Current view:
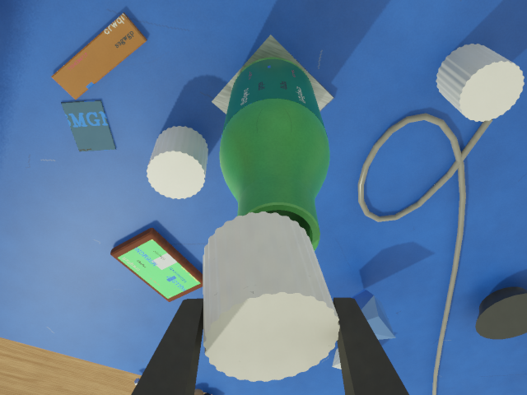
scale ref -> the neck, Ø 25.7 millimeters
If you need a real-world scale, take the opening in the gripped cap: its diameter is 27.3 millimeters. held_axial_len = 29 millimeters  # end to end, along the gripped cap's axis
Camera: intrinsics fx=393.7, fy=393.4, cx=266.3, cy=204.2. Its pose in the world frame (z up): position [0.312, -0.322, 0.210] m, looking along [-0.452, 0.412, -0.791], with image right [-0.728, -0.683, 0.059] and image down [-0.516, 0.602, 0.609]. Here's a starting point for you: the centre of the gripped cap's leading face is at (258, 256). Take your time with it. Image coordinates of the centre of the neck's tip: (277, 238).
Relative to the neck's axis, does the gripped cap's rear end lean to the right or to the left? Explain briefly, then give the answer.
Leading end at (258, 256)
20 mm back along its center line: (267, 310)
If it were straight, that would be at (256, 311)
The difference has a component of 11.2 px to the right
At about 4.1 px/mm, that's 11.2 / 4.1 = 2.7 mm
Its rear end leans asin(2.7 / 20) = 8° that way, so its leading end points to the left
Answer: Right
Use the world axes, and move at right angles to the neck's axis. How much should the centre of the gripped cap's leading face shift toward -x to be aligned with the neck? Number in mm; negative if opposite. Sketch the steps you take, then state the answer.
Move to the right ≈ 5.8 mm, along [-0.72, -0.69, 0.06]
Move away from the viewer ≈ -0.1 mm, along [-0.69, 0.72, 0.05]
x: 5.8 × -0.72 + -0.1 × -0.69 = -4.1 mm
Answer: 4.1
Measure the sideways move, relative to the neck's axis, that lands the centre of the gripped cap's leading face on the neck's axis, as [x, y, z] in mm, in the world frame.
[-4.1, -4.1, 0.3]
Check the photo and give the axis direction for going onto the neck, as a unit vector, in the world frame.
[-0.08, 0.00, -1.00]
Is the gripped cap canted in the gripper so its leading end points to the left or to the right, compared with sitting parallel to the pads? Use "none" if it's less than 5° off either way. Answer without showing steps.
Left
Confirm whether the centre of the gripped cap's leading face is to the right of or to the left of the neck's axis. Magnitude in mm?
5.8 mm left
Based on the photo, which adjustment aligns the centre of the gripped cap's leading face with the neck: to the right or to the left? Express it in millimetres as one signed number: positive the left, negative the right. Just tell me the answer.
-5.8
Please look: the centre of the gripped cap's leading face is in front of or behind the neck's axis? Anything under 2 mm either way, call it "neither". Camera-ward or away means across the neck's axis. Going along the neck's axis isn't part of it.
neither
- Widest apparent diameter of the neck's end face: 81 px
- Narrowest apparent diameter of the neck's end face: 63 px
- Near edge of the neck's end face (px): (278, 204)
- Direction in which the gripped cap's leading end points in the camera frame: [-0.14, -0.55, 0.82]
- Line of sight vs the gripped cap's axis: 42°
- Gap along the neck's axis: 7.8 mm
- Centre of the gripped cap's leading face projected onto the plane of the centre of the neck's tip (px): (258, 238)
